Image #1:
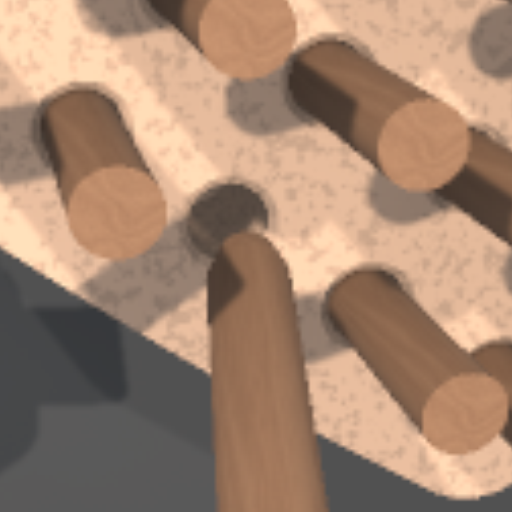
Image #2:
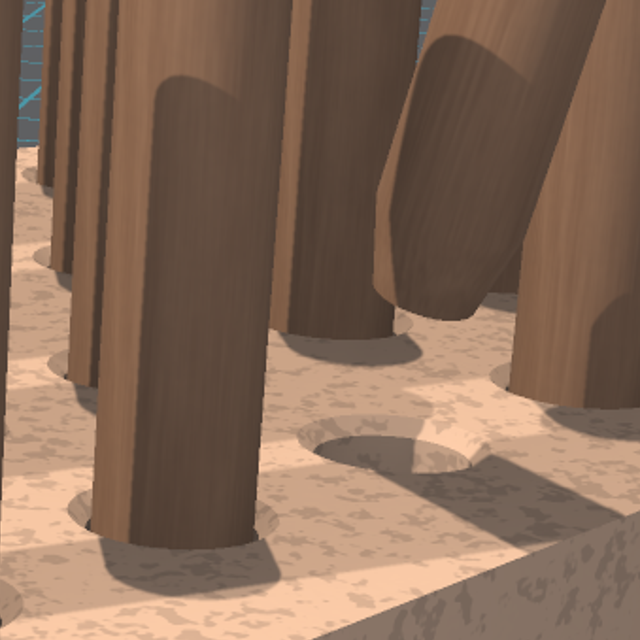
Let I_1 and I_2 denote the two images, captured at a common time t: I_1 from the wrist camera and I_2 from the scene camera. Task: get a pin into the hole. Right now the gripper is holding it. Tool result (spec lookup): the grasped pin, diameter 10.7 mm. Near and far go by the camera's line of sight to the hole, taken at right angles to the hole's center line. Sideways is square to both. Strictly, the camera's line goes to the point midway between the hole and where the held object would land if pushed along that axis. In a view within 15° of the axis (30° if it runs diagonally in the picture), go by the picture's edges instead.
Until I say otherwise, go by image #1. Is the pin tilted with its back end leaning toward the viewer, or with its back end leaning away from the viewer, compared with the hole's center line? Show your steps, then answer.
Tip at x=246, y=255
50 mm back along its center line: x=270, y=489
If it were straight, that would be at x=347, y=399
The difference has a component of 41.9 px away from the viewer
At about 8.54 px/mm, that's 41.9 / 8.54 = 4.9 mm
Its back end leans asin(4.9 / 50) = 6° that way, so its tip points toward the viewer
So: Away

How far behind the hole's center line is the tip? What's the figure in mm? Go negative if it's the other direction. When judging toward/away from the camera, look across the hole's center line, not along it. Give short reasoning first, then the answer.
Image #1: tip at x=246, y=255, hole at x=229, y=224
Image #2: tip at x=424, y=296, hole at x=393, y=442
Let g be the gap along the axis, d the offset away from image #1's camera, and s the offset to the right in image #1
s ≈ -0.5 mm
In image #1 it looks 4.7 mm out along the axis: 0.34 g + 0.94 d = 4.7
In image #2 it looks 10.5 mm out along the axis: 0.96 g + 0.16 d + 0.25 s = 10.5
Solving: g = 10.9 mm, d = 1.1 mm
So: 1.1

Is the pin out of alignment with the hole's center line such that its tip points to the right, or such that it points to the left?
Right
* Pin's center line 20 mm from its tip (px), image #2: x=510, y=32
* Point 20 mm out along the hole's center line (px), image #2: x=417, y=168
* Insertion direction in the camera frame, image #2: [-0.05, 0.95, 0.30]
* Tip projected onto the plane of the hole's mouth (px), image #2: x=410, y=443
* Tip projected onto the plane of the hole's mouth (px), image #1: x=230, y=232
